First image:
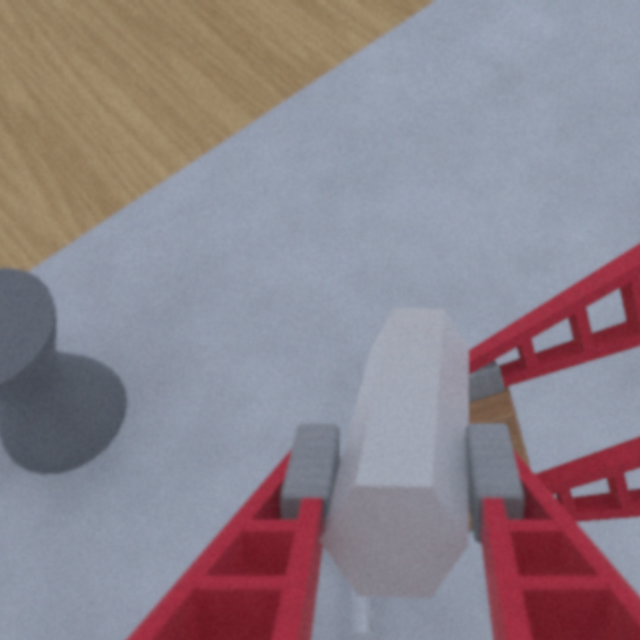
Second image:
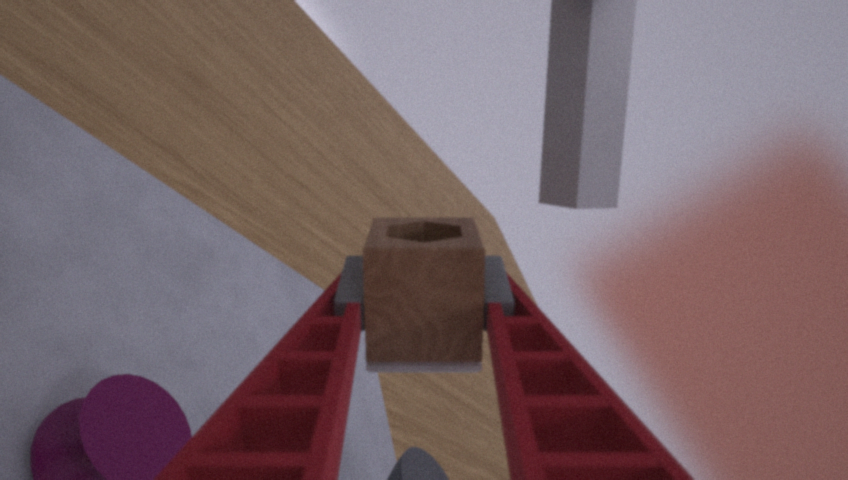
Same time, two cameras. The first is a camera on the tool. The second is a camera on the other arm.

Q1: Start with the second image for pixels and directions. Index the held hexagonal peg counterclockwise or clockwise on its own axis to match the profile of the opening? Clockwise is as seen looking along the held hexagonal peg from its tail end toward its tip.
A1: Counterclockwise

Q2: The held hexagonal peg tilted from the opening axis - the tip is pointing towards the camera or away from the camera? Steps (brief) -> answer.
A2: Tip at [578, 202]
30 mm back along its center line: [589, 57]
If it were straight, that would be at [588, 56]
The difference has a component of 0.8 px away from the camera
At about 0.67 px/mm, that's 0.8 / 0.67 = 1.2 mm
Its tail end leans asin(1.2 / 30) = 2° that way, so its tip points towards the camera
Final answer: Towards

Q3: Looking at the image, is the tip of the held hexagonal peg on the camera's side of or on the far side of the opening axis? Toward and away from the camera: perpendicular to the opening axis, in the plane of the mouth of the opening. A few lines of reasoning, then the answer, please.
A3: The second image: tip at [578, 202], opening at [424, 231]
The first image: tip at [419, 348], opening at [464, 480]
Let g be the gap along the axis, d the offset away from the second image's camera, and s the offset to the right in the second image
s ≈ 32.9 mm
In the second image it looks 6.3 mm out along the axis: 0.97 g + 0.25 d - 0.03 s = 6.3
In the first image it looks -6.5 mm across the axis (right is positive): -1.0 d - 0.06 s = -6.5
Solving: g = 6.3 mm, d = 4.5 mm
Final answer: Far side
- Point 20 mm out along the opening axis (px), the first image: [469, 531]
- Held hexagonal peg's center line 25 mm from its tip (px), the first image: [412, 402]
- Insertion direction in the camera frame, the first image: [0.01, -0.39, 0.92]
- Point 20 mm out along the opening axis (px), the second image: [424, 138]
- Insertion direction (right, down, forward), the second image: [0.00, 0.96, 0.27]
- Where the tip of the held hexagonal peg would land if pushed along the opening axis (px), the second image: [576, 230]
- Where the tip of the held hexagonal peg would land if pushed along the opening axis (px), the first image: [419, 336]

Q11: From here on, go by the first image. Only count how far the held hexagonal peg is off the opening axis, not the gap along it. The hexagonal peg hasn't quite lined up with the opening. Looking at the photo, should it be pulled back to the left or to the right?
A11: It should be pulled back to the right.

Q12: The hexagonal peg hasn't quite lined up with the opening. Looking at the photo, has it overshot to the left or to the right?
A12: It has overshot to the left.

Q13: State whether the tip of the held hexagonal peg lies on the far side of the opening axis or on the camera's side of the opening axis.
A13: Camera's side
